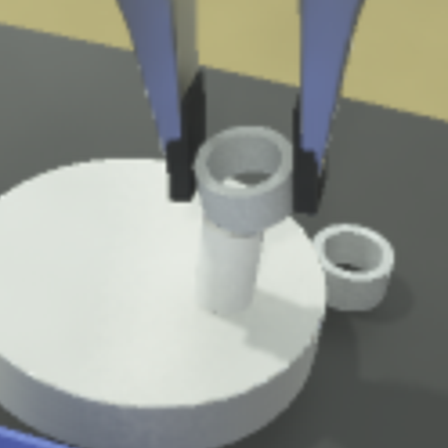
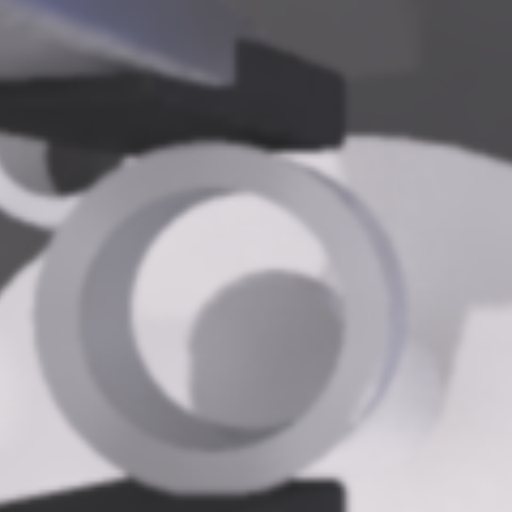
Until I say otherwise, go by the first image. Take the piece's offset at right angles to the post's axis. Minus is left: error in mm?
3.3 mm
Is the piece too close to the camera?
Yes.
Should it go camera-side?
No.
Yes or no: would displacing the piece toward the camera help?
No
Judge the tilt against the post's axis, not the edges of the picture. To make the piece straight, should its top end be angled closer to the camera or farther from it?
It should be angled farther from the camera.
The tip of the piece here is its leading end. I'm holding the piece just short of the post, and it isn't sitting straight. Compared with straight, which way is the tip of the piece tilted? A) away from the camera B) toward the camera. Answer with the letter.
A
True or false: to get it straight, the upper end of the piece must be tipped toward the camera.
False
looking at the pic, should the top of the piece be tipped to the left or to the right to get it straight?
right
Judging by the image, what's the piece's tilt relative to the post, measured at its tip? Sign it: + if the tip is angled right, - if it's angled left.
12°
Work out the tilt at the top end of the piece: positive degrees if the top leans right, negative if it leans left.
-12°
